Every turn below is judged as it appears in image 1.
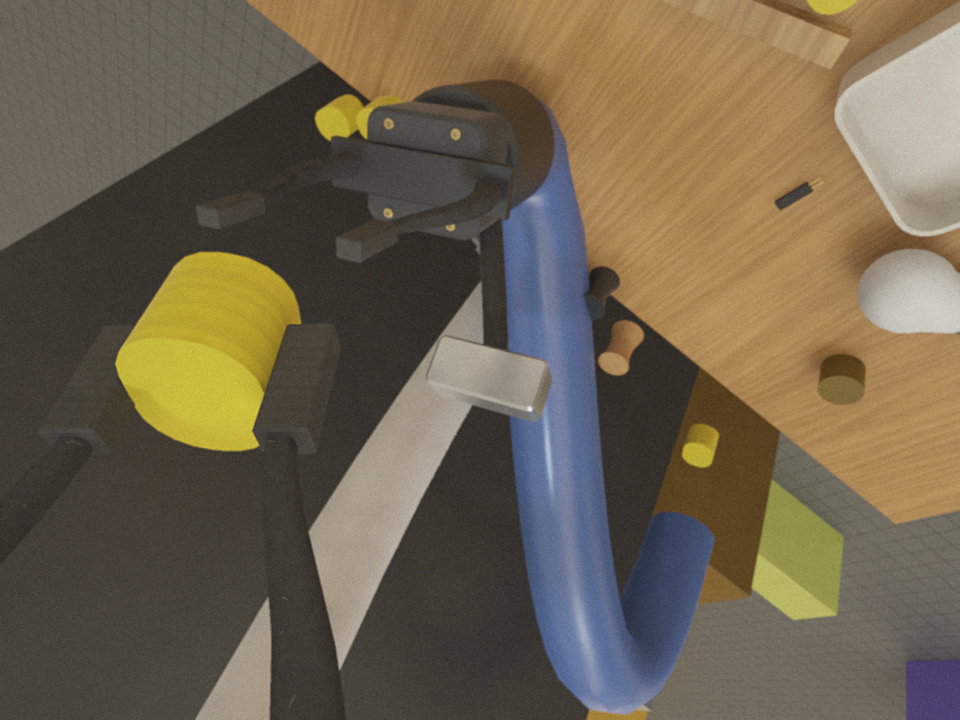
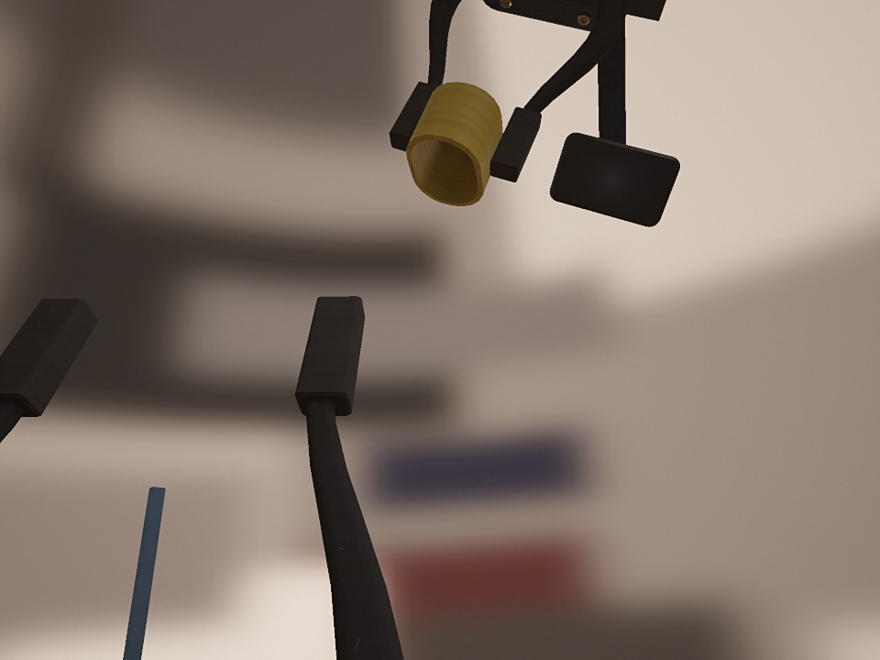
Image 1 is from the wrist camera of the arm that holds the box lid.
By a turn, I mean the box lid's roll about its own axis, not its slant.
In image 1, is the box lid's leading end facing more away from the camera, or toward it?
Away
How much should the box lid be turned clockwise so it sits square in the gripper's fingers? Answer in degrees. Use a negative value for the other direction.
-7
